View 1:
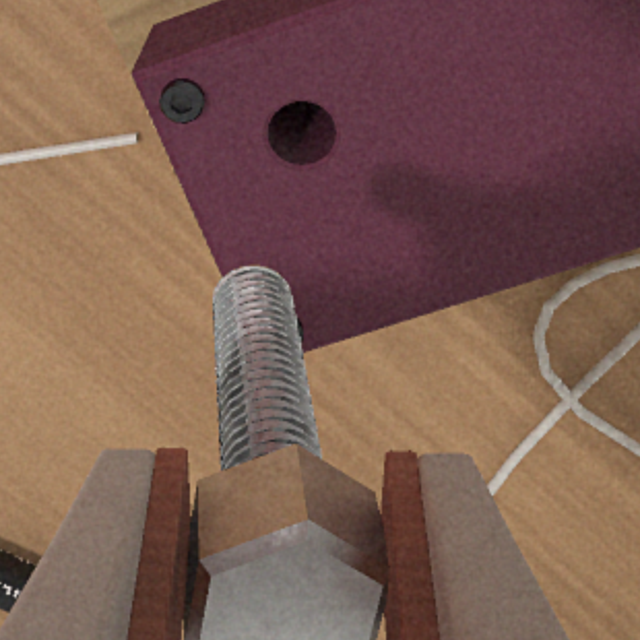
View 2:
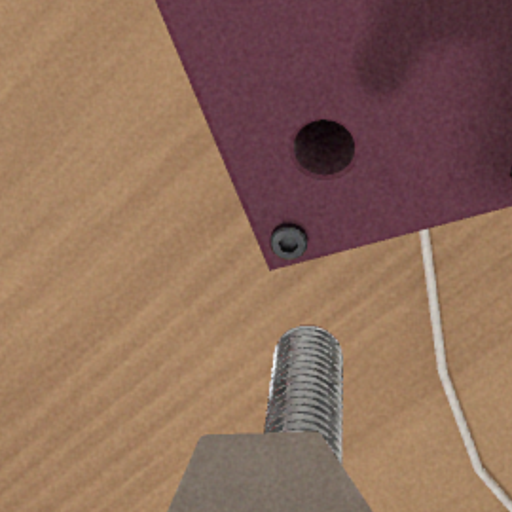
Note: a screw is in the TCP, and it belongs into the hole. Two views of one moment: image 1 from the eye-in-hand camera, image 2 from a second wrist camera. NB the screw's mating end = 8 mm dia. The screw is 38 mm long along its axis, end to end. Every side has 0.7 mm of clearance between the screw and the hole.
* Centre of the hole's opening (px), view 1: (301, 135)
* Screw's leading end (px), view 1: (252, 298)
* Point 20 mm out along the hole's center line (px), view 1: (302, 199)
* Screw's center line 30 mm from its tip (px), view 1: (278, 524)
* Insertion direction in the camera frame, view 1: [0.00, -0.34, 0.94]
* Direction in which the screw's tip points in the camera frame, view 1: [-0.10, -0.34, 0.93]
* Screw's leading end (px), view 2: (308, 353)
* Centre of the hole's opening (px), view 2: (324, 149)
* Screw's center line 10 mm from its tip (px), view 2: (305, 406)
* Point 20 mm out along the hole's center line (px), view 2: (320, 214)
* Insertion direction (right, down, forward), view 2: [0.12, -0.37, 0.92]
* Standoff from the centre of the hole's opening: 43.2 mm
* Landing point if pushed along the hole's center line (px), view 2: (319, 178)
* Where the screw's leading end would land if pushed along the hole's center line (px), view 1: (265, 131)
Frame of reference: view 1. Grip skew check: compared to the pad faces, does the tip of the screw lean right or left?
Left
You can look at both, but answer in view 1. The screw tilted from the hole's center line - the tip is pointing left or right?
Left
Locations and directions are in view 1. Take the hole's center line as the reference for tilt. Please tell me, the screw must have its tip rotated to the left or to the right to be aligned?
To the right.
